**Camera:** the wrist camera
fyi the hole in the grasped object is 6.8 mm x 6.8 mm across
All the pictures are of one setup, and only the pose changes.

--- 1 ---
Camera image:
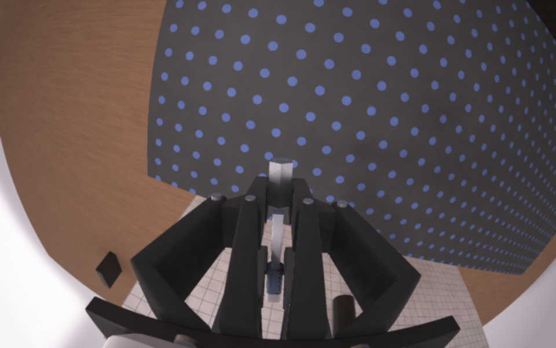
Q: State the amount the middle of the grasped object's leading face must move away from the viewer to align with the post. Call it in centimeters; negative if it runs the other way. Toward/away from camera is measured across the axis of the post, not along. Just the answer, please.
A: 0.0
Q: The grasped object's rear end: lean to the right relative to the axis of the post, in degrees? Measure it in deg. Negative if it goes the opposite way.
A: 0.0
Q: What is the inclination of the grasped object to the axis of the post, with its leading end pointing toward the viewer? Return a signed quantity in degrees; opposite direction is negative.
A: 0.0
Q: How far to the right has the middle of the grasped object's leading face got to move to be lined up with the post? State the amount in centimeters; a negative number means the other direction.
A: 0.0
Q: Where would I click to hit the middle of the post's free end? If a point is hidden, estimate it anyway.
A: (278, 212)
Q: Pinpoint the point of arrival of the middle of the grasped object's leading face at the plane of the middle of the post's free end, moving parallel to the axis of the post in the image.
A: (278, 212)
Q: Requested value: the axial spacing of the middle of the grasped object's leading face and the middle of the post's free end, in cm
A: 0.6 cm

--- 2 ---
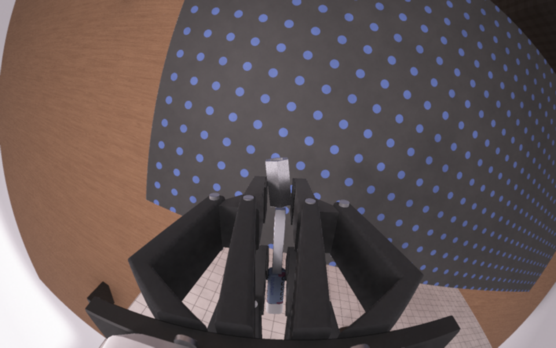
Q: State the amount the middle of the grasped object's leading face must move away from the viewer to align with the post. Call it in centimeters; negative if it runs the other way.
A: 0.0
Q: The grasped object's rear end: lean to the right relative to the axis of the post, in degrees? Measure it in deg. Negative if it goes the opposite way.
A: -8.1
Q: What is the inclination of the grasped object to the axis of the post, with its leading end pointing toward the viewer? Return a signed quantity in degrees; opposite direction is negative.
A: -5.2
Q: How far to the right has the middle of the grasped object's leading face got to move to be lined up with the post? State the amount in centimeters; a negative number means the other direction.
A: 0.0
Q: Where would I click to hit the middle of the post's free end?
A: (280, 208)
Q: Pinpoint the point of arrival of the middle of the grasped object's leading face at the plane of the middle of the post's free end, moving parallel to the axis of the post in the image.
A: (280, 208)
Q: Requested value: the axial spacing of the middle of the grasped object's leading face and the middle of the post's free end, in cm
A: 0.3 cm

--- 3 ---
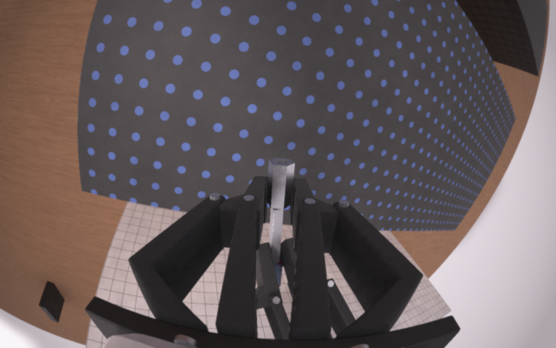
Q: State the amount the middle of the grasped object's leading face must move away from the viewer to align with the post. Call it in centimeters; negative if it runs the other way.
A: 0.3
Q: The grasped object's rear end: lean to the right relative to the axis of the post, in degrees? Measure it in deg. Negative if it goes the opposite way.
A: 0.5
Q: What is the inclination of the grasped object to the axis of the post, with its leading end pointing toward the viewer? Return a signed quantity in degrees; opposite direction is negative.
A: -2.5
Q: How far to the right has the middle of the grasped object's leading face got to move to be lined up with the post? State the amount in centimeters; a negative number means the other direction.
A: -0.1
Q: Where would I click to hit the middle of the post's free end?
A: (277, 207)
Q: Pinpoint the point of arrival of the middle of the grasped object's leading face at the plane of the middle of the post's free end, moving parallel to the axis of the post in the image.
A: (278, 210)
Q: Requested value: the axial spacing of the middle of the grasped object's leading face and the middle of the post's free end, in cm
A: 0.4 cm

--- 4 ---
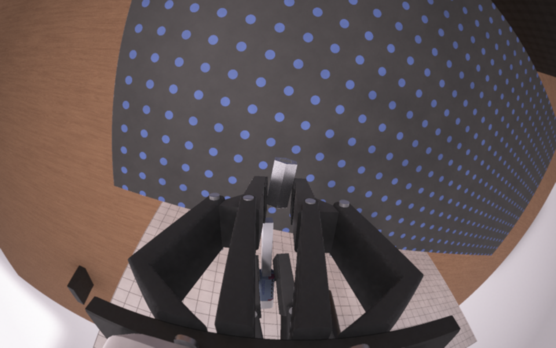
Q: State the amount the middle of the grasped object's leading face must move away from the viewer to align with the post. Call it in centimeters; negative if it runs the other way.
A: -0.4
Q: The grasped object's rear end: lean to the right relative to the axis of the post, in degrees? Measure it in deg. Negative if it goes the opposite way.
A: 8.4
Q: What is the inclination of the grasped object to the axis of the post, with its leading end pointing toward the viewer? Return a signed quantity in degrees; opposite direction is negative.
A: 1.3
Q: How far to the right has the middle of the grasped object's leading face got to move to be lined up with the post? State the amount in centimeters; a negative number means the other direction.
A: -0.5
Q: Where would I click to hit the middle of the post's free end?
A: (267, 220)
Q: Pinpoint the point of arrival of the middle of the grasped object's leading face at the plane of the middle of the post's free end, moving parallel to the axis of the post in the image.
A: (276, 217)
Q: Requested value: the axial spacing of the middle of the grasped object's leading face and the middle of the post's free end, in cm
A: 1.0 cm

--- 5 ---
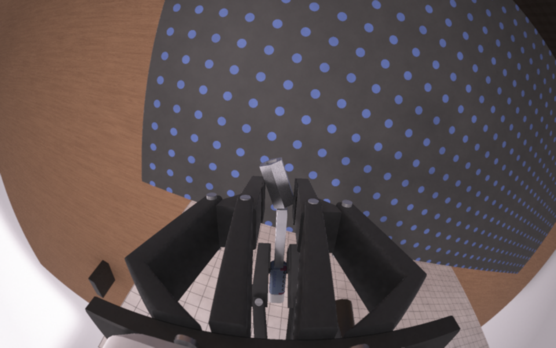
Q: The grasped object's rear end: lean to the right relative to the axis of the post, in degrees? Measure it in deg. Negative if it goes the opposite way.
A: -20.3
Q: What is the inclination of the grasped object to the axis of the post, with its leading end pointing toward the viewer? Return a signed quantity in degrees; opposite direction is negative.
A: -1.2
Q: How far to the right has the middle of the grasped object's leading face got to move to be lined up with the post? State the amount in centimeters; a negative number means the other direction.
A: -0.1
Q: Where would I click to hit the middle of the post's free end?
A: (282, 207)
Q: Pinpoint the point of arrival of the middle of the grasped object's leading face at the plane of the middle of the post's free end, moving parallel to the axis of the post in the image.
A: (284, 208)
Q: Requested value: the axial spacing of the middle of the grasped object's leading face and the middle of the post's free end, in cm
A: 0.3 cm

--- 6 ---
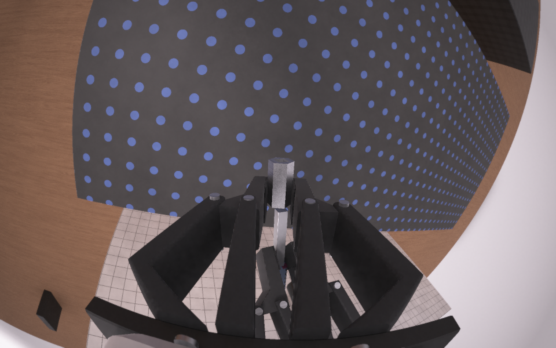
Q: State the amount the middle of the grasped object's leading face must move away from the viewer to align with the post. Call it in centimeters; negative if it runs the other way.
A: 0.1
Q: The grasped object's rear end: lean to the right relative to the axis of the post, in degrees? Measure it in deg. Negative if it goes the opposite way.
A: 0.4
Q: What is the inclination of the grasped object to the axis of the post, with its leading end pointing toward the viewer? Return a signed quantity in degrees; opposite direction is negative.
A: 0.5
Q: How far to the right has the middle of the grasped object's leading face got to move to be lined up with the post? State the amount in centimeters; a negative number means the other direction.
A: 0.2
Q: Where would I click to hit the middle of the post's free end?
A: (281, 209)
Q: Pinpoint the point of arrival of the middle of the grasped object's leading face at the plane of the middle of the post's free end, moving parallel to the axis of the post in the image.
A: (278, 210)
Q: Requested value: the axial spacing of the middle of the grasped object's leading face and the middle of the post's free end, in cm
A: 0.4 cm

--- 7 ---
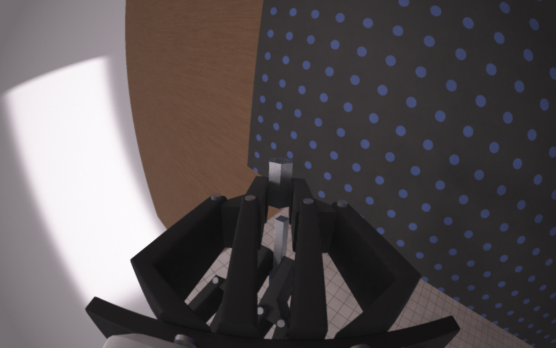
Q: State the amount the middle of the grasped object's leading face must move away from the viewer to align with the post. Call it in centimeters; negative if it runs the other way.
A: -0.3
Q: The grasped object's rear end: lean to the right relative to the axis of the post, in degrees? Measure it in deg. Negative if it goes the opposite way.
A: 0.0
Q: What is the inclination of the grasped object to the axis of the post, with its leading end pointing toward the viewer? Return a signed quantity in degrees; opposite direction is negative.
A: 0.0
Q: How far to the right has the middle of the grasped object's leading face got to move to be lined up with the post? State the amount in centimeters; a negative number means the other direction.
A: 0.3
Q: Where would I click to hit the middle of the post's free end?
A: (282, 218)
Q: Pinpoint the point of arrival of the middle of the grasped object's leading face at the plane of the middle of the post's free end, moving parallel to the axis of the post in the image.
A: (278, 216)
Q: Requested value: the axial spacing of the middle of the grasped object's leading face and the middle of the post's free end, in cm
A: 0.8 cm

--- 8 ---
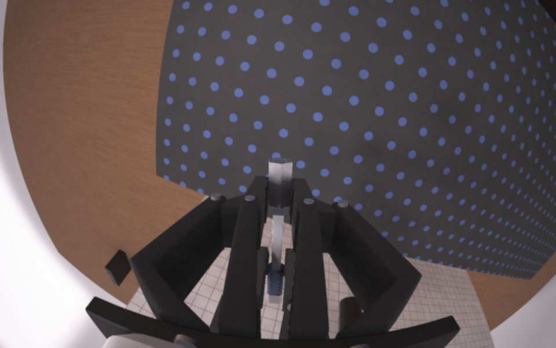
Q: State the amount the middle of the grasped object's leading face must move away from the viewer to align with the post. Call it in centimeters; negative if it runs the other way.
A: -0.1
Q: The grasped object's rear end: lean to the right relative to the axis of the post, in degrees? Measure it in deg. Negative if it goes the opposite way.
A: -1.1
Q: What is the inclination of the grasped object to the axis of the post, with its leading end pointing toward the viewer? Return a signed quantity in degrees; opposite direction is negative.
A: -0.1
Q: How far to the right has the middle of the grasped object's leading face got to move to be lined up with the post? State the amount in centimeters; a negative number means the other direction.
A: 0.0
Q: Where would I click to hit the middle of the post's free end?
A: (278, 212)
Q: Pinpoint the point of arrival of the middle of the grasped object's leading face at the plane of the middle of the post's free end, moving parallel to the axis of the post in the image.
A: (278, 212)
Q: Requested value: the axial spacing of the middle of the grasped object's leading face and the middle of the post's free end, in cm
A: 0.6 cm
